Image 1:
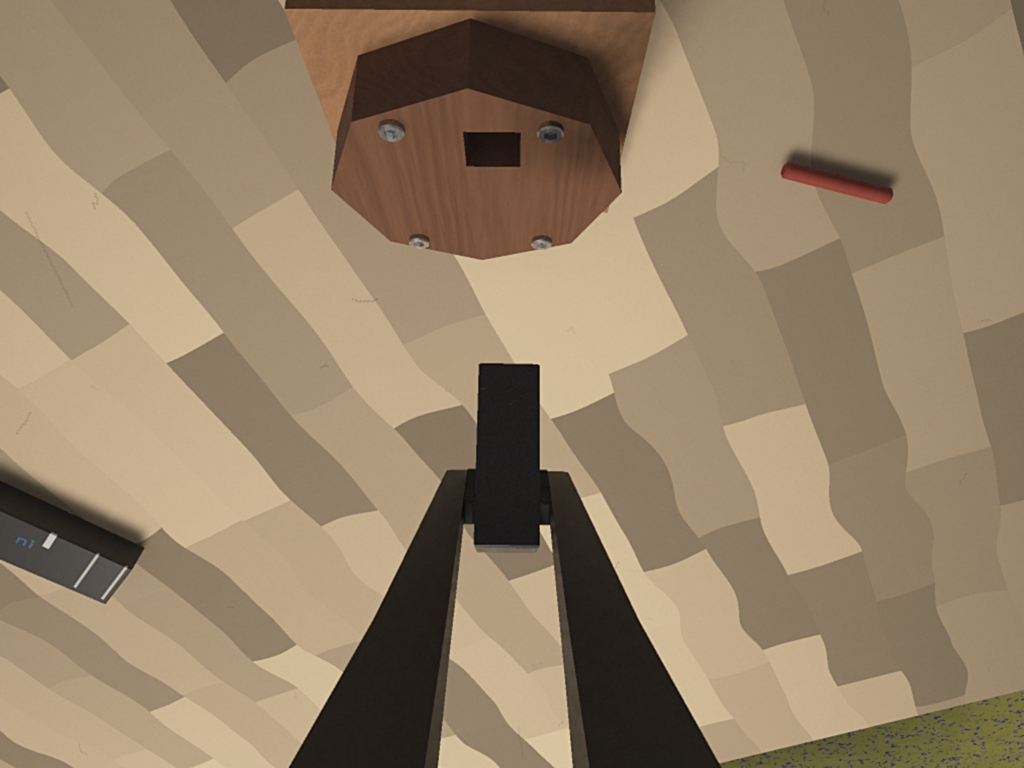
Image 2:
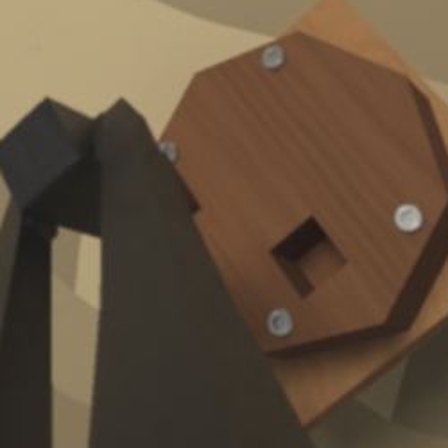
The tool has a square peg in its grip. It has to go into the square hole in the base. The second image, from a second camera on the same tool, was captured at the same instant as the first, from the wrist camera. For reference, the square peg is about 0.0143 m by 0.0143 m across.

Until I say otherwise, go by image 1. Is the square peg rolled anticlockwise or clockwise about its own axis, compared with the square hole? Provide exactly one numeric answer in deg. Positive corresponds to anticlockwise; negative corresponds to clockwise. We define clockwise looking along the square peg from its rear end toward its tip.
-0.9
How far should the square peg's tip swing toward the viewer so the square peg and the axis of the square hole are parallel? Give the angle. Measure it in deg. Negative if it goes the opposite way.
0.0
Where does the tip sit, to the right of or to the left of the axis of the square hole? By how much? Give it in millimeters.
Right, 5.2 mm
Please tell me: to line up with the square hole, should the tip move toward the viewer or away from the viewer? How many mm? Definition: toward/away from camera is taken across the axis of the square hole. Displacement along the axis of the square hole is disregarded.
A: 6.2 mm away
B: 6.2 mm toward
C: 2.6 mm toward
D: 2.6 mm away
B
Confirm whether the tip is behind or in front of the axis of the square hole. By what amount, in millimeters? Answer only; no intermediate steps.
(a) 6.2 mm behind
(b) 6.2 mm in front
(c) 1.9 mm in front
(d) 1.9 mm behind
a
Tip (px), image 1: [509, 372]
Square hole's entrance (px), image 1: [492, 150]
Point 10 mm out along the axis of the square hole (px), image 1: [491, 183]
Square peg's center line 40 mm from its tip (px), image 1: [506, 540]
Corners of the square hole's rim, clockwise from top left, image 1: [462, 131], [520, 132], [520, 167], [466, 166]
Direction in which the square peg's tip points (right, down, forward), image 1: [0.01, -0.95, 0.31]
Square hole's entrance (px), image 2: [307, 256]
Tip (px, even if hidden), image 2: [158, 203]
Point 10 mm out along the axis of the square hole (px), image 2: [291, 250]
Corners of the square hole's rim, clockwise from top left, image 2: [268, 251], [312, 214], [348, 262], [302, 300]
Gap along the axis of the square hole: 58.8 mm
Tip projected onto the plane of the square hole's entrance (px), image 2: [277, 249]
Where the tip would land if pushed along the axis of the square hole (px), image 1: [512, 164]
